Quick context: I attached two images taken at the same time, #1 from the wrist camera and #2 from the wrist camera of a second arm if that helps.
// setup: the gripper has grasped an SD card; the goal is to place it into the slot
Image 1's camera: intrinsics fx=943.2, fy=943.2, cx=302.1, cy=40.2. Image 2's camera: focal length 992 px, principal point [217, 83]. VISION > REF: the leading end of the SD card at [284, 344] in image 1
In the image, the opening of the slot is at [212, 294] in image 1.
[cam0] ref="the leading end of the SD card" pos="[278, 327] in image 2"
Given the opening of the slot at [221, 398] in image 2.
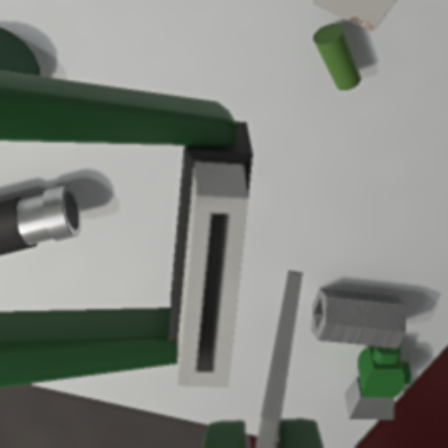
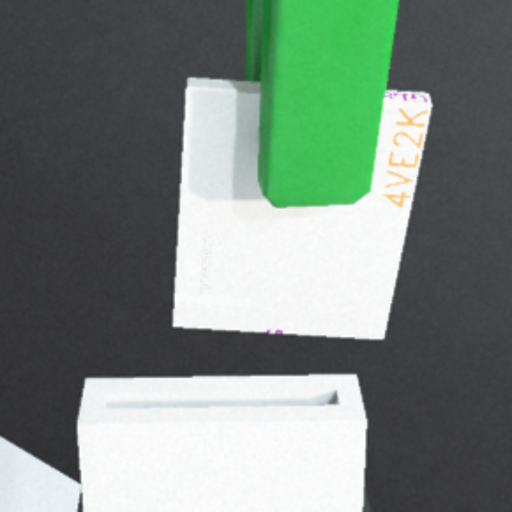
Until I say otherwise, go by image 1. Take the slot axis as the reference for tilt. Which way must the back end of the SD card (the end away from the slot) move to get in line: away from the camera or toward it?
Toward it
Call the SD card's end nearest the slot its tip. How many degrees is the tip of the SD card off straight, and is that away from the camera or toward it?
2°, toward the camera
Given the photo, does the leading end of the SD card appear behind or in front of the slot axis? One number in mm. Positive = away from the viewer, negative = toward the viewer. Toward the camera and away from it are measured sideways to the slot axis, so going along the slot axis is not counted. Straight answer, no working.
9
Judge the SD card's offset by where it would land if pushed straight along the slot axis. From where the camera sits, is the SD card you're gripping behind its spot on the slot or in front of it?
Behind
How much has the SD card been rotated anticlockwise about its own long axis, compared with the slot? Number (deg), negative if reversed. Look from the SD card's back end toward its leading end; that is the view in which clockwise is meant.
-1
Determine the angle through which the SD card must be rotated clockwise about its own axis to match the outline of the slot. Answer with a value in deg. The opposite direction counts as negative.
-1
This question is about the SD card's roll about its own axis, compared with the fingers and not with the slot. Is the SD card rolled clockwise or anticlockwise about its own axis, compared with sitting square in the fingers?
Clockwise
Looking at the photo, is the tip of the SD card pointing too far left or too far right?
It's pointing too far right.
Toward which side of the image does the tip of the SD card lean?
Right
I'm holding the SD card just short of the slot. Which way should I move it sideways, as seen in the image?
Left.
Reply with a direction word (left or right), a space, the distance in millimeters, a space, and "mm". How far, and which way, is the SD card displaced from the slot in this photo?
right 9 mm
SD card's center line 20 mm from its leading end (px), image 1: [269, 437]
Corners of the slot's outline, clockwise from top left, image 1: [210, 212], [230, 213], [214, 372], [195, 371]
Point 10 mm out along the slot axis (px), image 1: [214, 330]
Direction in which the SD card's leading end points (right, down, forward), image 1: [0.08, -0.27, 0.96]
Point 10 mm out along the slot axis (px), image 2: [220, 316]
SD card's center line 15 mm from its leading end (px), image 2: [291, 225]
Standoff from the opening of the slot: 1 mm
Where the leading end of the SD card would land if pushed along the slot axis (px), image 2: [277, 336]
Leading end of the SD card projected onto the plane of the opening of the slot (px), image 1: [284, 339]
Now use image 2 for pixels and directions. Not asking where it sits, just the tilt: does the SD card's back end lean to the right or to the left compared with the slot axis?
Right
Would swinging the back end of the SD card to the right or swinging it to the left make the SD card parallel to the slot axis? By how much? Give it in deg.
Left, 5°
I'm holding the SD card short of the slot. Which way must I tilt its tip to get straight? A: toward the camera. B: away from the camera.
A
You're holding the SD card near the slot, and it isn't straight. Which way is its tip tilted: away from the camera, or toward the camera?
away
